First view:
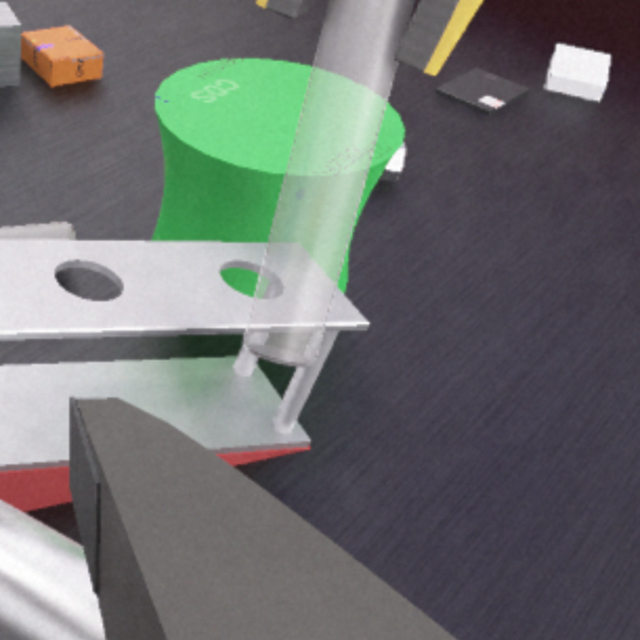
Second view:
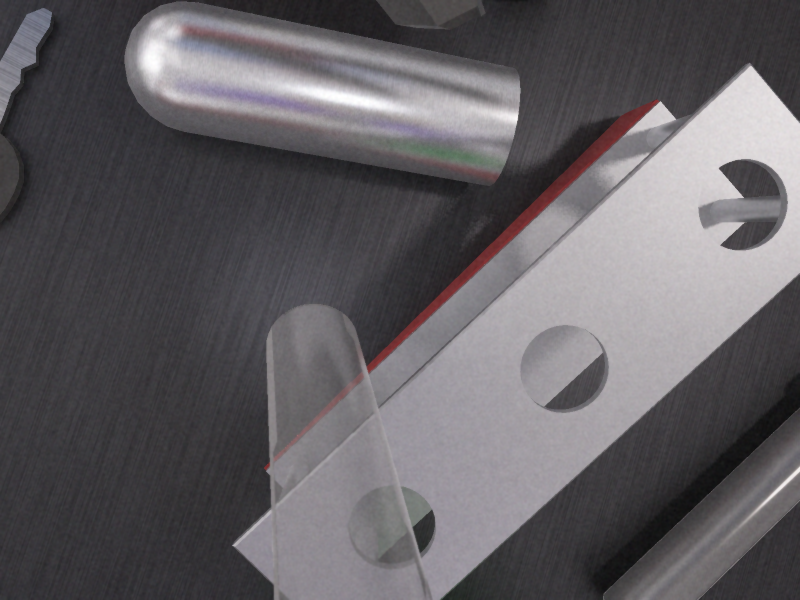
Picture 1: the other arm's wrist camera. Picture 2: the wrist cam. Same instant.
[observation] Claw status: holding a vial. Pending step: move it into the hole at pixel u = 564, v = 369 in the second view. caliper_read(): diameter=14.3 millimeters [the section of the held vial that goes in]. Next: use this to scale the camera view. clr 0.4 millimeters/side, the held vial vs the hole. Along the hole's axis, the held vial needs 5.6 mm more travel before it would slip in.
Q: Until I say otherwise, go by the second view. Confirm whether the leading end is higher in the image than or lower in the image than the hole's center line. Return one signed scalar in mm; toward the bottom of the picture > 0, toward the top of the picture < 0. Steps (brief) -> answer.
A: Leading end at (312, 342), hole at (564, 369)
Gap along the axis ≈ 5.6 mm
Pushed straight in, it lands at (315, 336)
Its miss has a component of 34.4 px toward the top of the picture
Scale that way ≈ 5.87 px/mm
Offset = 34.4 / 5.87 = 5.9 mm
Answer: -5.9

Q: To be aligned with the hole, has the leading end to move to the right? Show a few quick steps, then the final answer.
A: Leading end at (312, 342), hole at (564, 369)
Gap along the axis ≈ 5.6 mm
Pushed straight in, it lands at (315, 336)
Its miss has a component of 249.4 px to the left
Scale that way ≈ 5.94 px/mm
Offset = 249.4 / 5.94 = 42.0 mm
Answer: yes

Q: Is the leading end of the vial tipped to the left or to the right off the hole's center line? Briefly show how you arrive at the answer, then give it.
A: Leading end at (312, 342)
30 mm back along its center line: (330, 460)
If it were straight, that would be at (287, 386)
The difference has a component of 40.3 px to the right
At about 8.54 px/mm, that's 40.3 / 8.54 = 4.7 mm
Its back end leans asin(4.7 / 30) = 9° that way, so its leading end points to the left
Answer: left

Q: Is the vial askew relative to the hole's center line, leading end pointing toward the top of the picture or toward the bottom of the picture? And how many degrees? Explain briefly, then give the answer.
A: Leading end at (312, 342)
30 mm back along its center line: (330, 460)
If it were straight, that would be at (287, 386)
The difference has a component of 79.1 px toward the bottom of the picture
At about 8.29 px/mm, that's 79.1 / 8.29 = 9.5 mm
Its back end leans asin(9.5 / 30) = 18° that way, so its leading end points toward the top of the picture
Answer: 18 degrees up
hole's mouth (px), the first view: (89, 280)
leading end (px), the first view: (277, 355)
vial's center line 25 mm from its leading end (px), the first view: (311, 230)
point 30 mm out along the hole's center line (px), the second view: (628, 419)
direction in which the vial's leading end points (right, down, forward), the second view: [-0.19, -0.42, 0.89]
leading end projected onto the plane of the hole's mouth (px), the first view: (268, 377)

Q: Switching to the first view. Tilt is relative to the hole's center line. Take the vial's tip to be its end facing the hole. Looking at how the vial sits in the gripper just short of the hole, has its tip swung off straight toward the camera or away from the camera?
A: Its tip has swung 20° toward the camera.

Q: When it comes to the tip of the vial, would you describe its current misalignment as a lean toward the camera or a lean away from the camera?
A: Toward
